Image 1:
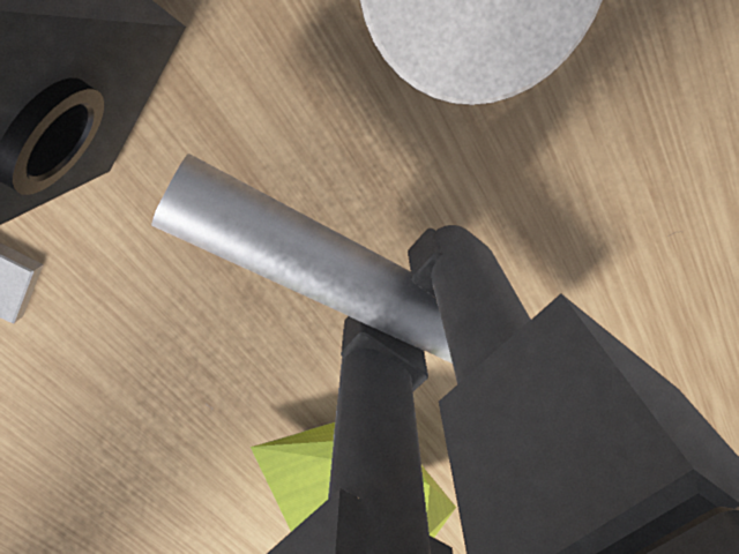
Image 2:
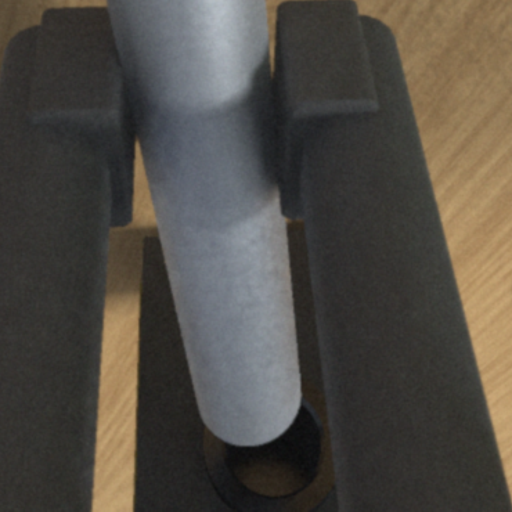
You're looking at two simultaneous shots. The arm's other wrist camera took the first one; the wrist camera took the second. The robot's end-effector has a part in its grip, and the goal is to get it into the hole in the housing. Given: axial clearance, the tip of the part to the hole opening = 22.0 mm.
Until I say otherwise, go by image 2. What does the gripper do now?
Swing the part's tail end 6.3° right and 6.8° closer to the camera, pivoting on its tip. Move the part 5 mm right. Then guide it straight in.
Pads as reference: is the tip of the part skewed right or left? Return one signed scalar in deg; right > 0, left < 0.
5.3
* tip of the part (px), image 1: [170, 189]
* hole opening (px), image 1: [62, 143]
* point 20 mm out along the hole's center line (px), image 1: [151, 201]
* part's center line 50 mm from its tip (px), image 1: [364, 285]
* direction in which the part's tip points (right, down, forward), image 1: [-0.83, -0.42, -0.36]
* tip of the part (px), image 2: [248, 392]
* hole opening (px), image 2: [273, 440]
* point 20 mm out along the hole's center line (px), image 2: [277, 397]
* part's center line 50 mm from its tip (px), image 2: [218, 197]
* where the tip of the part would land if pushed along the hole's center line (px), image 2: [246, 440]
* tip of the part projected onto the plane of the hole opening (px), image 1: [71, 123]
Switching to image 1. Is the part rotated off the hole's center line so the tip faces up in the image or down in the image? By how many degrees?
down, 8.2°
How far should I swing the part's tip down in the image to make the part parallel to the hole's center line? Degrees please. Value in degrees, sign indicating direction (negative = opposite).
-8.2
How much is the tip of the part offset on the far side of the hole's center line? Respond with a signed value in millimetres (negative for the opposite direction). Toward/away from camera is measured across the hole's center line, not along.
-2
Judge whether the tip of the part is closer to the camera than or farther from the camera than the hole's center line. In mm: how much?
closer, 2 mm
